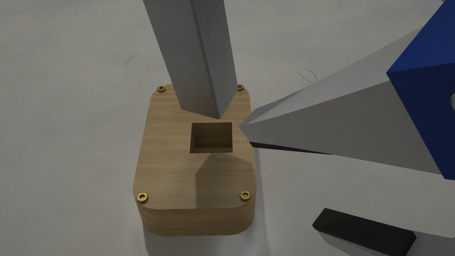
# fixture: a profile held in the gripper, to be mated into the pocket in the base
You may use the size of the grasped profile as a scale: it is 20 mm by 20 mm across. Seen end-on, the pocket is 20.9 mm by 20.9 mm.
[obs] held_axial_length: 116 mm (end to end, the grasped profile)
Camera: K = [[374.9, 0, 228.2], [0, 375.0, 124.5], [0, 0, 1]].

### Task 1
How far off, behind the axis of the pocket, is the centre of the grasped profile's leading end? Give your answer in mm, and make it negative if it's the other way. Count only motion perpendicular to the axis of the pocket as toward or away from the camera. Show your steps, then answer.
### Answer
Bottom at (209, 97), pocket at (211, 137)
Gap along the axis ≈ 29.2 mm
Pushed straight in, it lands at (212, 142)
Its miss has a component of 5.2 px toward the viewer
Scale that way ≈ 1.47 px/mm
Offset = 5.2 / 1.47 = 3.5 mm
So: -3.5
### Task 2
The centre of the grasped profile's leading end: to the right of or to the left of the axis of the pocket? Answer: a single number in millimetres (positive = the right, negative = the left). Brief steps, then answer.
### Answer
Bottom at (209, 97), pocket at (211, 137)
Gap along the axis ≈ 29.2 mm
Pushed straight in, it lands at (212, 142)
Its miss has a component of 0.6 px to the right
Scale that way ≈ 2.0 px/mm
Offset = 0.6 / 2.0 = 0.3 mm
So: +0.3
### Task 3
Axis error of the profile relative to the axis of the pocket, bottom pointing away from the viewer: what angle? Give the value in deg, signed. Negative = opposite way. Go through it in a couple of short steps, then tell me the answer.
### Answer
If it were straight, the profile would be seen about 49° from end-on
It's seen about 44° from end-on
Its tail end leans 49 - 44 = 5° toward the viewer, so its bottom points away from the viewer
So: +5
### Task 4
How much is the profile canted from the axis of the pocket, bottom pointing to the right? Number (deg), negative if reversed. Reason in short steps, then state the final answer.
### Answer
Bottom at (209, 97)
30 mm back along its center line: (196, 44)
If it were straight, that would be at (206, 39)
The difference has a component of 10.3 px to the left
At about 2.61 px/mm, that's 10.3 / 2.61 = 3.9 mm
Its tail end leans asin(3.9 / 30) = 7° that way, so its bottom points to the right
So: +7
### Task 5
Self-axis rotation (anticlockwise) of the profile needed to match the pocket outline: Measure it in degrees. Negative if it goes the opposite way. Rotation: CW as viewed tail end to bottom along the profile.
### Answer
+26
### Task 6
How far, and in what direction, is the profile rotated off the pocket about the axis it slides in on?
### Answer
26 degrees clockwise
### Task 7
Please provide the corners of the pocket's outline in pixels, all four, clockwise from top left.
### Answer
(191, 122), (231, 122), (232, 152), (189, 153)
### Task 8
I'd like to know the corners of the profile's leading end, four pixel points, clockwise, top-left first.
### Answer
(200, 78), (239, 87), (220, 119), (179, 109)
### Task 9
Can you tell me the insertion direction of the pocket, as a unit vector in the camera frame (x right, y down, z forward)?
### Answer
[0.01, 0.71, 0.71]
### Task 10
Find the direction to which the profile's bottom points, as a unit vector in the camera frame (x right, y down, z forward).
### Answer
[0.14, 0.63, 0.77]
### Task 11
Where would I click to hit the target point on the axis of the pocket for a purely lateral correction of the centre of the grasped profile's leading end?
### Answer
(208, 92)
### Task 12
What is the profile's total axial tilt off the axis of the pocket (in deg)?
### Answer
9°
